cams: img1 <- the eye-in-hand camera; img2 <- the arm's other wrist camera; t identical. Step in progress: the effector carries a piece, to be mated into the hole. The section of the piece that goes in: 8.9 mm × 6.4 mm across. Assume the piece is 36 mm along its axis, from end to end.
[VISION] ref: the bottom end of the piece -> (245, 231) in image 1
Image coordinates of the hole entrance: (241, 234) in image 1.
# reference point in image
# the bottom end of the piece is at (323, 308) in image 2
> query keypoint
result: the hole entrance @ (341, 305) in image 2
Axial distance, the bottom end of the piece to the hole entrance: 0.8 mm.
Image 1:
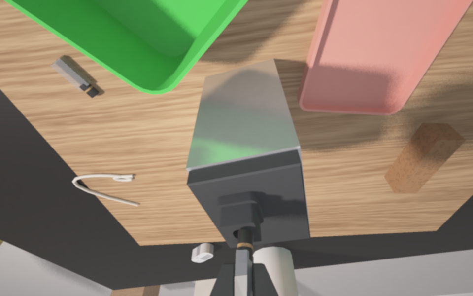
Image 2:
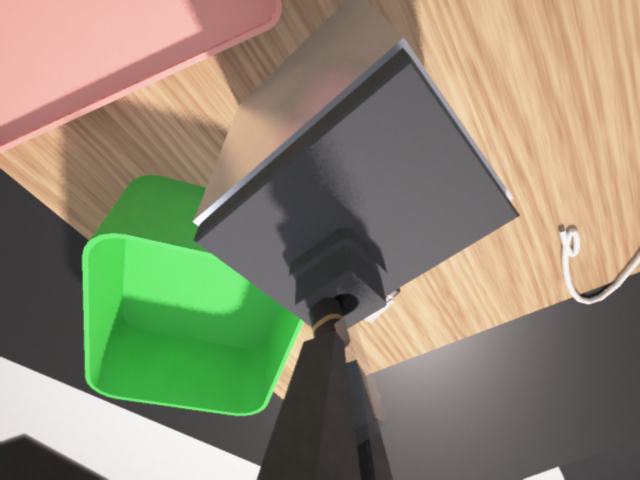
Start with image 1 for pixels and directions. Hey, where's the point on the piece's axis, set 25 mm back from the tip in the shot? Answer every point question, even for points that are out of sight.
(244, 293)

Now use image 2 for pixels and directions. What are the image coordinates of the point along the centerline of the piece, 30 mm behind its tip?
(351, 409)

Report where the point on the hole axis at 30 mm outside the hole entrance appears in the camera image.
(351, 409)

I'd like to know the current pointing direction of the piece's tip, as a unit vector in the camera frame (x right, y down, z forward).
[-0.18, -0.57, 0.80]

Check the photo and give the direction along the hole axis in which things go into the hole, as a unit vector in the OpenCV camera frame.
[-0.03, -0.60, 0.80]

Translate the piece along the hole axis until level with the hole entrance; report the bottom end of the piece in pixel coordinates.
(323, 306)

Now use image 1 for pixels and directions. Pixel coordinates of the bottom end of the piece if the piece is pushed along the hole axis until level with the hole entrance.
(245, 230)

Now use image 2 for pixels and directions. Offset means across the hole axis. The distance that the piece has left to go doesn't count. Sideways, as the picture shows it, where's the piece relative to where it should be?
Too far left

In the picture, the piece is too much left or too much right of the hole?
Too much left

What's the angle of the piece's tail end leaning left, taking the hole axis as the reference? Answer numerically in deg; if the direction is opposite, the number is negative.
-9

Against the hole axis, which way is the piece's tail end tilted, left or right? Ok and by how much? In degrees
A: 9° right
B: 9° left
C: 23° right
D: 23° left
A

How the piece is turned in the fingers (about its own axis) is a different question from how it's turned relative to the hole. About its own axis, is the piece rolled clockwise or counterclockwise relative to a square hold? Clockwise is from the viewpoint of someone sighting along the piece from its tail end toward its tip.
counterclockwise

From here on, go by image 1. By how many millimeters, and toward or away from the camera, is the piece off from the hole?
4.2 mm toward the camera.

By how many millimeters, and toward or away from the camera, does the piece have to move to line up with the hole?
4.2 mm away from the camera.

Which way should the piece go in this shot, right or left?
It should go left.
